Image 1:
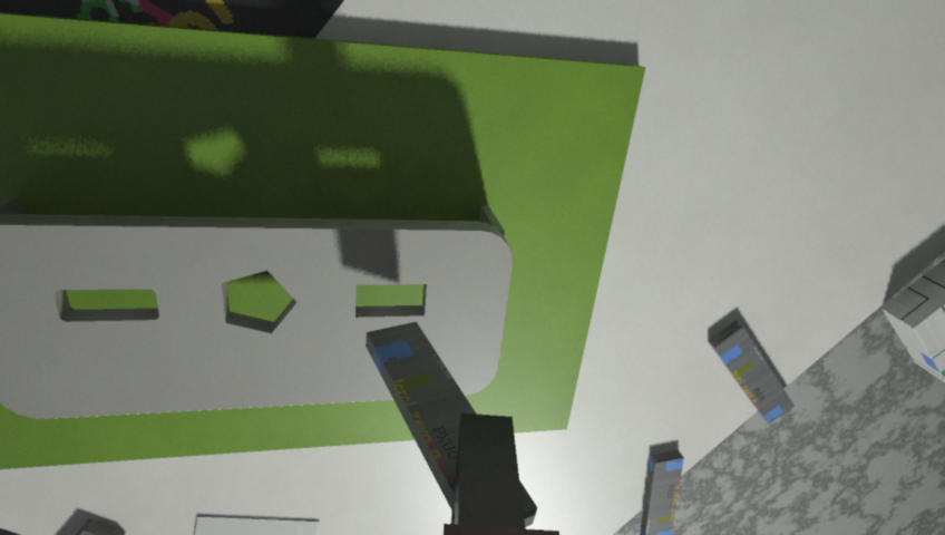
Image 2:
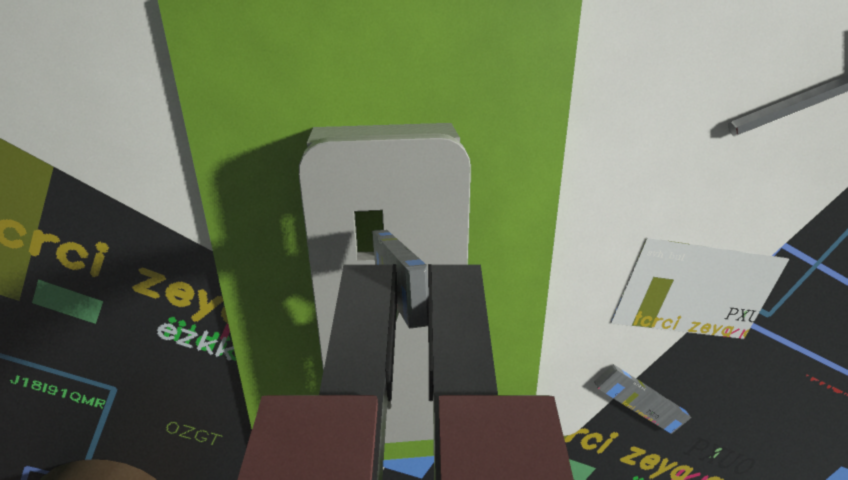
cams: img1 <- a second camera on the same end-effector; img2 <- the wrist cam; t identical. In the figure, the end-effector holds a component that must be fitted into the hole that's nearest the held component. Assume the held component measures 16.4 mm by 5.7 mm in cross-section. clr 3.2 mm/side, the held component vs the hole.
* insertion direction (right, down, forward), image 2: [-0.09, -0.44, 0.89]
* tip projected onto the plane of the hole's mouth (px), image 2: (380, 237)
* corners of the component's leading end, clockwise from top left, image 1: (368, 332), (412, 322), (411, 332), (367, 341)
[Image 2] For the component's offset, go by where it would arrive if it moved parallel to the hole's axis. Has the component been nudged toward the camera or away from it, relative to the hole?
Away from it
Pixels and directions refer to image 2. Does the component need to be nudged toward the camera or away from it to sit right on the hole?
Toward it
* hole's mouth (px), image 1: (391, 300)
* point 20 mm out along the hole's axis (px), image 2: (369, 258)
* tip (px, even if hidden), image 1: (390, 332)
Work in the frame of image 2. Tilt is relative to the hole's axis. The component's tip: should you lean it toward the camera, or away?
toward
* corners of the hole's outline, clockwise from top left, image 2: (352, 210), (383, 209), (385, 259), (356, 260)
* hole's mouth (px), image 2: (369, 235)
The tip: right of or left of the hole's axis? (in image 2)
right
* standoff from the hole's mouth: 11.8 mm
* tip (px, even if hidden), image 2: (381, 250)
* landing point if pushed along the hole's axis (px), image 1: (387, 312)
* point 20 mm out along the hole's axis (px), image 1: (396, 334)
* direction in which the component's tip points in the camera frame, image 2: [-0.22, -0.15, 0.97]
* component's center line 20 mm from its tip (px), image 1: (415, 375)
